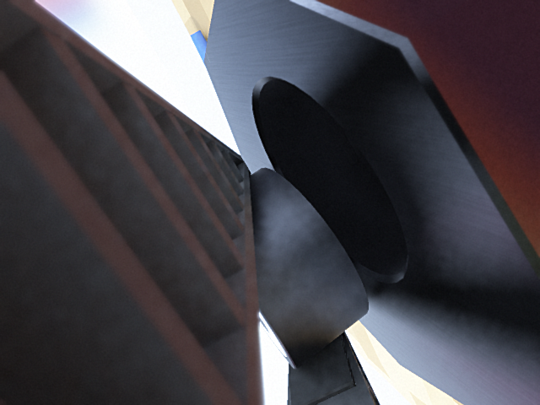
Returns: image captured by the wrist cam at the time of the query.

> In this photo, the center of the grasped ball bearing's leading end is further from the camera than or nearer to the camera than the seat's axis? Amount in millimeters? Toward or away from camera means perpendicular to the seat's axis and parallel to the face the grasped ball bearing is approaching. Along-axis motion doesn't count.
26.4 mm further
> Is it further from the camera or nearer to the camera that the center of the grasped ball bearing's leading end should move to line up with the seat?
nearer
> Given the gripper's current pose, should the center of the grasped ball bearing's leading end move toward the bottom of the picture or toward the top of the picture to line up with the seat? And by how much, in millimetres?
9.2 mm up
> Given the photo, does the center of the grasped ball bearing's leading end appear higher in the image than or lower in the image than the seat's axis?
lower
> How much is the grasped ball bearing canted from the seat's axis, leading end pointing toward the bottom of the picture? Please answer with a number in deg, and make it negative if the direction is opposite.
0.0
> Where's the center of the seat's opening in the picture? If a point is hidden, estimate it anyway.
(319, 185)
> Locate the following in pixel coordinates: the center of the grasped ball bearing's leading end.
(308, 241)
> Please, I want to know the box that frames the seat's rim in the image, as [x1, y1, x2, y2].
[254, 82, 402, 278]
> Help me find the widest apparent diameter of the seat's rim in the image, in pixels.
231
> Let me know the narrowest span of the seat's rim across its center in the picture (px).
79
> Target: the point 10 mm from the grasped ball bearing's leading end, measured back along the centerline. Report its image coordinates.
(278, 263)
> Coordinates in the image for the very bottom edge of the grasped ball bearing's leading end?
(360, 314)
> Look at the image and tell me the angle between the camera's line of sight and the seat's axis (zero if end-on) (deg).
70.9
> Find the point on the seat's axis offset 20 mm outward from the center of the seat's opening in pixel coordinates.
(240, 239)
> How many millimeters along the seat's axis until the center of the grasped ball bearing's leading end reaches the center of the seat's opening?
2.7 mm
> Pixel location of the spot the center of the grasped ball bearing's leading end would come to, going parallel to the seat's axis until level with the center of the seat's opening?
(316, 236)
